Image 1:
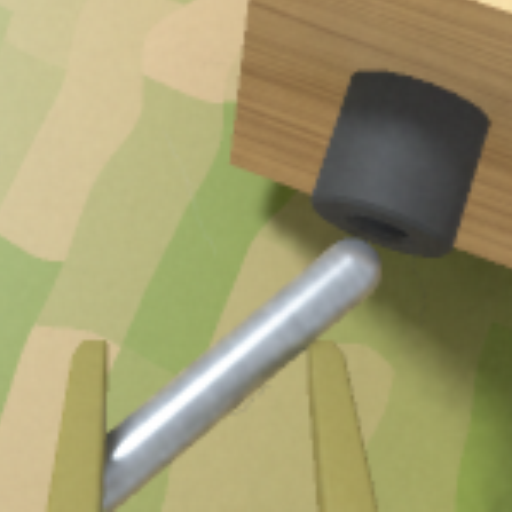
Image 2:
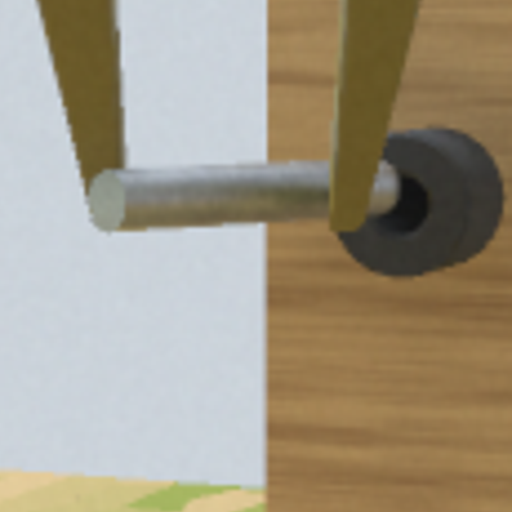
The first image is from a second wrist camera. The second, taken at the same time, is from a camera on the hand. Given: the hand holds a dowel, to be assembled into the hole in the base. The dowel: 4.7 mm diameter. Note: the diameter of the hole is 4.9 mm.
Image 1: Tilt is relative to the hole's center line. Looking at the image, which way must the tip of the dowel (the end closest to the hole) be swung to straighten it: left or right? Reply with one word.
left

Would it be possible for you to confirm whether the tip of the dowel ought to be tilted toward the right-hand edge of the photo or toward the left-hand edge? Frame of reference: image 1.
It ought to be tilted toward the left-hand edge.

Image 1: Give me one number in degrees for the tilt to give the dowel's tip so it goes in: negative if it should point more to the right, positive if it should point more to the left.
+31°

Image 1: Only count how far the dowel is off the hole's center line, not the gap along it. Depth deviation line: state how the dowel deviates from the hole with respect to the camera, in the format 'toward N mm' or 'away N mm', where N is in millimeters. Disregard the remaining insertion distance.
toward 1.6 mm
